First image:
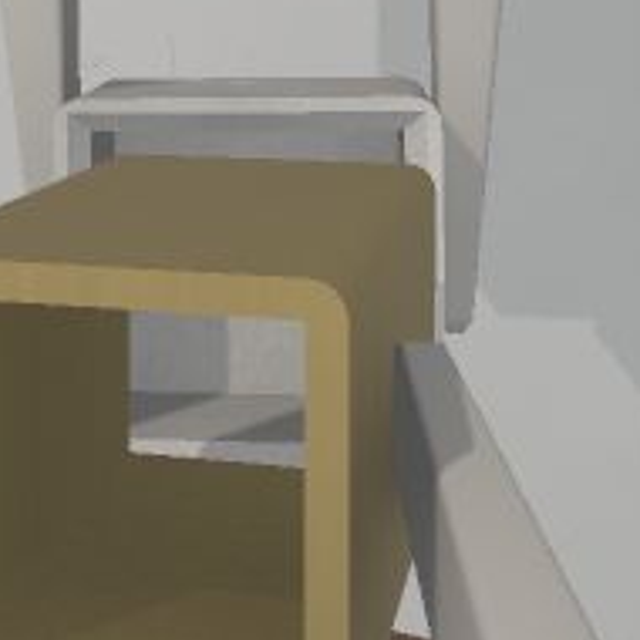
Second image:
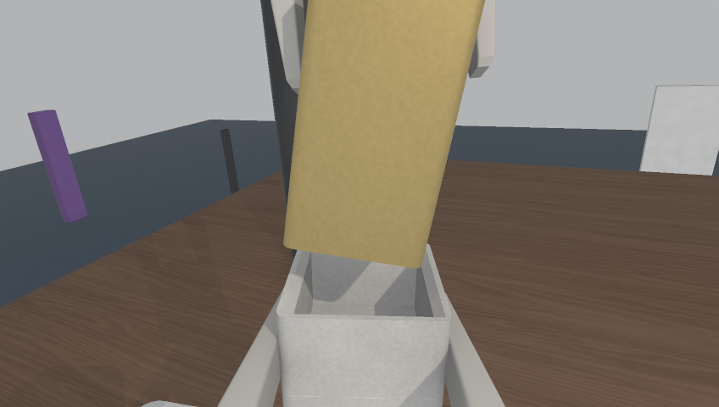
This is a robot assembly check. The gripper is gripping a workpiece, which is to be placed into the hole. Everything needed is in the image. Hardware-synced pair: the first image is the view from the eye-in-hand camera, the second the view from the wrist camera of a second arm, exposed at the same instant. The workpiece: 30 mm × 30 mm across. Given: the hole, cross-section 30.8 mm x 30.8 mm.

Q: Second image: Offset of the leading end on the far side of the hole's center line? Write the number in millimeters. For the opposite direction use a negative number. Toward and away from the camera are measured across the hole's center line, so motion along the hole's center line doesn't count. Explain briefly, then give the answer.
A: Leading end at (355, 228), hole at (363, 273)
Gap along the axis ≈ 11.9 mm
Pushed straight in, it lands at (355, 271)
Its miss has a component of 1.4 px away from the camera
Scale that way ≈ 2.03 px/mm
Offset = 1.4 / 2.03 = 0.7 mm
Answer: 0.7

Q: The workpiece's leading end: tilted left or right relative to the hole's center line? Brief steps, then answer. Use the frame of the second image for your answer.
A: Leading end at (355, 228)
30 mm back along its center line: (376, 104)
If it were straight, that would be at (356, 103)
The difference has a component of 20.1 px right
At about 4.59 px/mm, that's 20.1 / 4.59 = 4.4 mm
Its tail end leans asin(4.4 / 30) = 8° that way, so its leading end points left
Answer: Left
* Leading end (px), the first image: (264, 325)
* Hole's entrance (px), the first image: (246, 290)
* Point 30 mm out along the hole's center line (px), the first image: (226, 367)
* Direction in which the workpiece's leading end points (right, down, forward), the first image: [0.31, -0.02, 0.95]
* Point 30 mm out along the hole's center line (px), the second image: (365, 157)
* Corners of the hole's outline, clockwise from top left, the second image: (310, 244), (418, 246), (434, 311), (292, 308)
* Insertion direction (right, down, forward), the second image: [0.00, 0.94, 0.35]
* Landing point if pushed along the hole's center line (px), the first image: (270, 298)

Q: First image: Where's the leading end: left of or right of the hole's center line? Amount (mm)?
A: Right, 2.3 mm

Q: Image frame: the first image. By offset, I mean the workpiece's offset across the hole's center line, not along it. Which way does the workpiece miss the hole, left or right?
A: right
